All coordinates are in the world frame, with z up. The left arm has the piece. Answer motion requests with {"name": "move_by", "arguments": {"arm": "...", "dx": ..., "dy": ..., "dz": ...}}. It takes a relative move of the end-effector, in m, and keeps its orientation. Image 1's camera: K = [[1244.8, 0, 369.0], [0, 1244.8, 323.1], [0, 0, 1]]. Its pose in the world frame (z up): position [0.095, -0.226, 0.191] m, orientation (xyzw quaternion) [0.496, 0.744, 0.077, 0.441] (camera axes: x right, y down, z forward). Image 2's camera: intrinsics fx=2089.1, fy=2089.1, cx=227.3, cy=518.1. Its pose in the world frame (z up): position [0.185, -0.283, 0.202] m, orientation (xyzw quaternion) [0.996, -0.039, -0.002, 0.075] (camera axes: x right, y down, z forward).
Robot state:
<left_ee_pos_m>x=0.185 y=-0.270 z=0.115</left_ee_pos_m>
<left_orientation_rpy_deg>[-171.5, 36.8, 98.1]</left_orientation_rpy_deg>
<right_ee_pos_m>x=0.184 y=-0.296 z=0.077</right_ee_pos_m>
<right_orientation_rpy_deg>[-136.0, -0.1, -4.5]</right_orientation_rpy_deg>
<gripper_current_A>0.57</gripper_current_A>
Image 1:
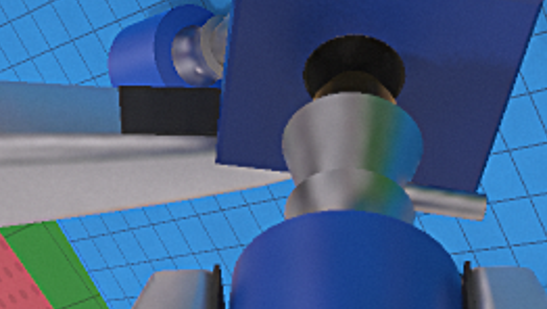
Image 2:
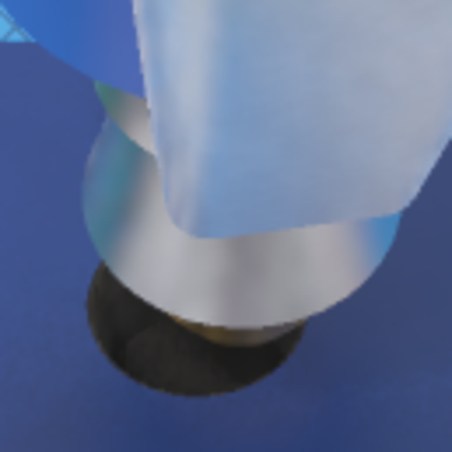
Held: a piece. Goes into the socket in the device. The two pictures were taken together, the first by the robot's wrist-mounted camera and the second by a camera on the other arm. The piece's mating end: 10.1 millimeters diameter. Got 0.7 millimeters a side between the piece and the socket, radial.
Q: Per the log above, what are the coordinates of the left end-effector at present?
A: x=0.185 y=-0.270 z=0.115
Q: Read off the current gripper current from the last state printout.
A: 0.57 A
